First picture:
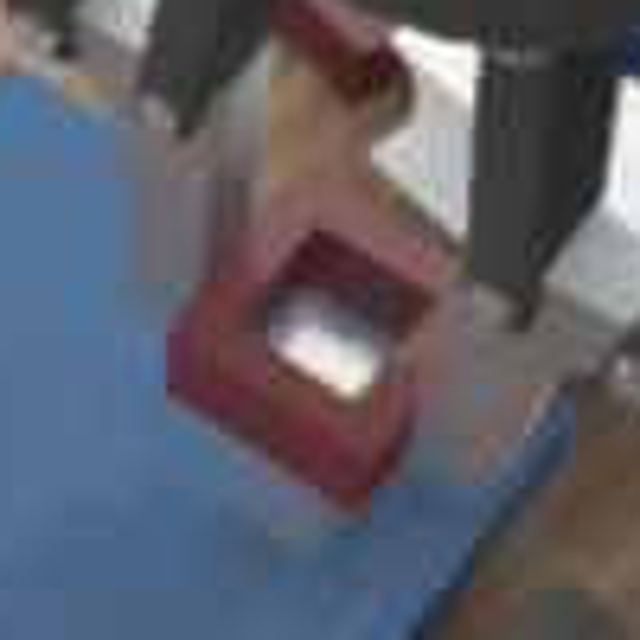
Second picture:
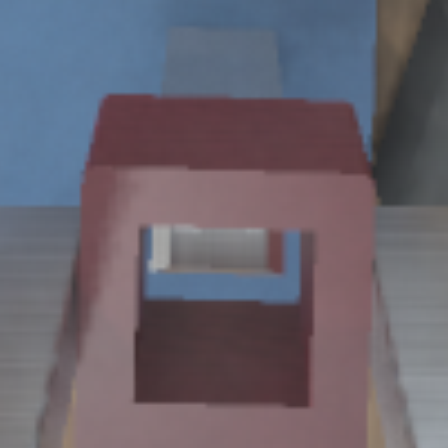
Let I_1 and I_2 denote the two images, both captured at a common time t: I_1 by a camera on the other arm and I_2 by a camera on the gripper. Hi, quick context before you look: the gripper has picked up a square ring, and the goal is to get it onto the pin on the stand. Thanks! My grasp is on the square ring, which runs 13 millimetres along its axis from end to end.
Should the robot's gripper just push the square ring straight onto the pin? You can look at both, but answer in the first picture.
Yes. It's lined up and straight, so slide it straight on.
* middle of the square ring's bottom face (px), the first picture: x=324, y=371
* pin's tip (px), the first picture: x=321, y=369
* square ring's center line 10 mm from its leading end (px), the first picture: x=334, y=322
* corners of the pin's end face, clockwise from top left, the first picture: x=309, y=315, x=383, y=362, x=333, y=423, x=258, y=376
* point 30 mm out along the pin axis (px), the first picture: x=353, y=211
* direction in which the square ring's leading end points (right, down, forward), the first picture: [-0.02, 0.50, 0.87]
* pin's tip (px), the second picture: x=219, y=219
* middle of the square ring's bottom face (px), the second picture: x=224, y=223
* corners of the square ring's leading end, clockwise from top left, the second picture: x=100, y=92, x=355, y=99, x=347, y=354, x=92, y=346
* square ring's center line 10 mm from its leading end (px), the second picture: x=224, y=295
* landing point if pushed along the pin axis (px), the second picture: x=224, y=221
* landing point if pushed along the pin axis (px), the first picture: x=323, y=372
